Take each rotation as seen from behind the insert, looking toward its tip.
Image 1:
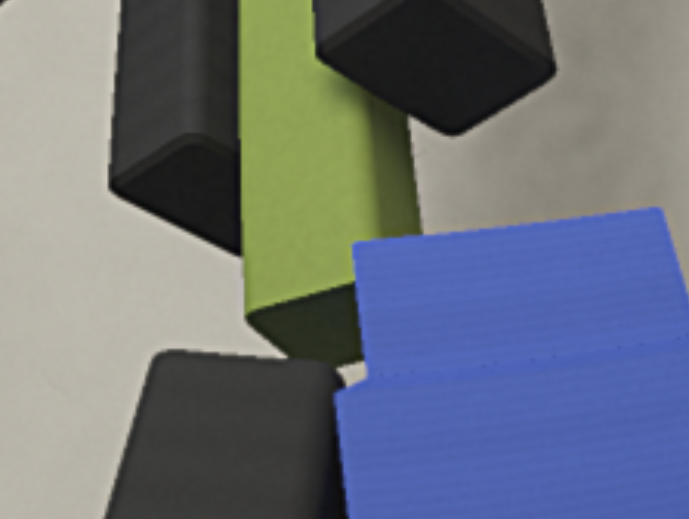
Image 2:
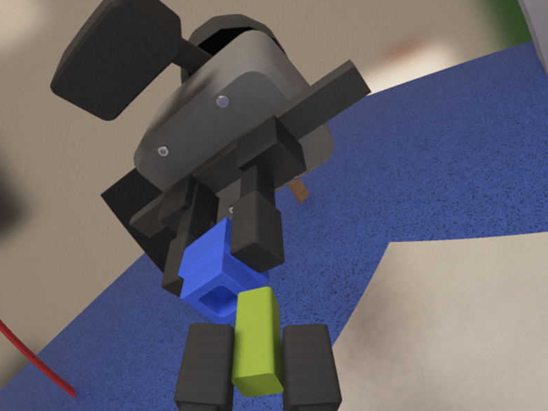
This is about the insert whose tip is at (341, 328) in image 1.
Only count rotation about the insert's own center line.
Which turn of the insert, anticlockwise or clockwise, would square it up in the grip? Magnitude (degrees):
18 degrees clockwise
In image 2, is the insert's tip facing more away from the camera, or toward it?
away
